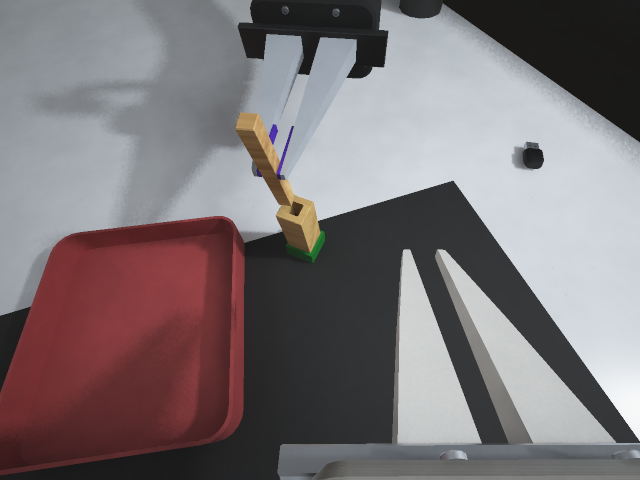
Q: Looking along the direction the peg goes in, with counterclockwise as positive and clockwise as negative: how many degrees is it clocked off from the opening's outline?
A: 13°
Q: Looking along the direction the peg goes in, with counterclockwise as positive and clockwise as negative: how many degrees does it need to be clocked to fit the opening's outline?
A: -13°
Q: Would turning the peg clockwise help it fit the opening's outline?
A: Yes.
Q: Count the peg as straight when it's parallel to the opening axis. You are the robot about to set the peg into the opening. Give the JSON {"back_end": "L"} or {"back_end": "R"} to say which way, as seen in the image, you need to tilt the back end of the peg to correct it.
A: {"back_end": "R"}
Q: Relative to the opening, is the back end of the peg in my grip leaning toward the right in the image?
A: No
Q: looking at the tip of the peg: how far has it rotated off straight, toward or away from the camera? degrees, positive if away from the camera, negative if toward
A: +4°
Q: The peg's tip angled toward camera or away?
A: away
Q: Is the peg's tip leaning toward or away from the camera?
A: It's leaning away from the camera.
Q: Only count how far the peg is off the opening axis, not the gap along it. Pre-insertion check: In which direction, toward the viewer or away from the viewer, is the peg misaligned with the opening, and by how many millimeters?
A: Away from the viewer, 4.3 mm
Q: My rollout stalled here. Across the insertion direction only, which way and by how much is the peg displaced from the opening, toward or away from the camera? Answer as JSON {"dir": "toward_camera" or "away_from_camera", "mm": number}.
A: {"dir": "away_from_camera", "mm": 4.3}
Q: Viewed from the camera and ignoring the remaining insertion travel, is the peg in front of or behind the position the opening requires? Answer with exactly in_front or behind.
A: behind
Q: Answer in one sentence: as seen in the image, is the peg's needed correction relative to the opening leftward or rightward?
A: Its needed correction is rightward.
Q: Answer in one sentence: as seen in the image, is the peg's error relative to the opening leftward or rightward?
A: Its error is leftward.
